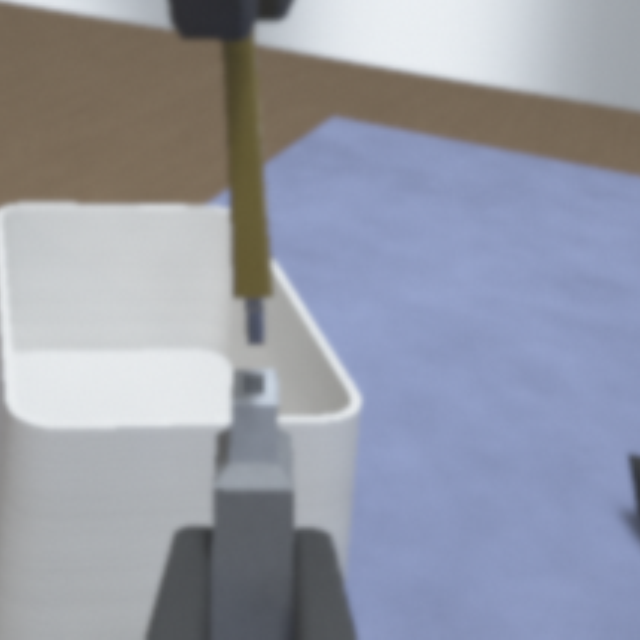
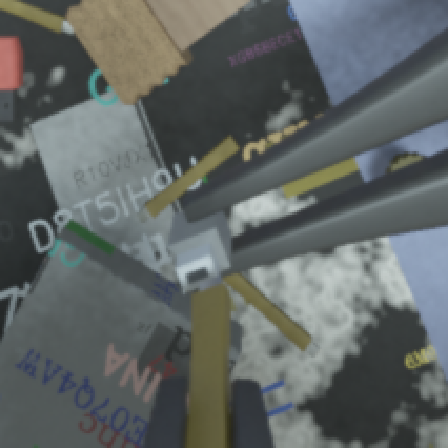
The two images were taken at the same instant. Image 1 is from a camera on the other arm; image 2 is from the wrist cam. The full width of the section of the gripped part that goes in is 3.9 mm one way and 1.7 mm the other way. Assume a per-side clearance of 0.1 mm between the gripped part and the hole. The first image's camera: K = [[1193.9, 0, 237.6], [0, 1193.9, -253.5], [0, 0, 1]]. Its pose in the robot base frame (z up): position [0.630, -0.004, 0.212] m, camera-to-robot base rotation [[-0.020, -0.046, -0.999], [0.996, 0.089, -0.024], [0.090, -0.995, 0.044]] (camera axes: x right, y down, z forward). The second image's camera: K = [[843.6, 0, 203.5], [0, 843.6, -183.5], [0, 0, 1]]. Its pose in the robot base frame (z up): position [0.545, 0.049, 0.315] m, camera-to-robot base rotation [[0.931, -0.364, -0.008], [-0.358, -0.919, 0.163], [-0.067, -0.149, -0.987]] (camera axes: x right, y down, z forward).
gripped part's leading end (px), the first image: (256, 336)
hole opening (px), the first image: (254, 383)
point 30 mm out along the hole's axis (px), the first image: (257, 64)
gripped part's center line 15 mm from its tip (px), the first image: (246, 172)
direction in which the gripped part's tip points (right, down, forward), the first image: [0.06, 1.00, -0.05]
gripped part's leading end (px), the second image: (211, 283)
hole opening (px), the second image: (197, 275)
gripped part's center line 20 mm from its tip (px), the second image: (210, 359)
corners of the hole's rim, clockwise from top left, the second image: (184, 274), (205, 265), (209, 276), (188, 284)
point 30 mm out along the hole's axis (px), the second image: (186, 375)
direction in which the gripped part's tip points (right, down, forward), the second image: [0.02, 0.01, 1.00]
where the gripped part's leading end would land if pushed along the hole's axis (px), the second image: (212, 268)
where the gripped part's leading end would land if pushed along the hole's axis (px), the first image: (255, 398)

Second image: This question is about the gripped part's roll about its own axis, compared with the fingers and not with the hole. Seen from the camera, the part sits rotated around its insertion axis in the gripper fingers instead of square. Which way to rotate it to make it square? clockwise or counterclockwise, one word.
clockwise

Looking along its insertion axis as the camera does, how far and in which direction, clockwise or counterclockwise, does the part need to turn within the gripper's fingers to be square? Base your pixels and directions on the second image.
It needs to turn 22° clockwise in the fingers.

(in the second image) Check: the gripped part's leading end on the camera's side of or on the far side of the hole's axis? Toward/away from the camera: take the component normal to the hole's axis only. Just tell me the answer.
camera's side

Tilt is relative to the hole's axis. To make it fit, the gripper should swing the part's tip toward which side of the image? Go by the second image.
Right

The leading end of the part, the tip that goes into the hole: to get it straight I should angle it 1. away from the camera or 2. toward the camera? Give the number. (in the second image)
1
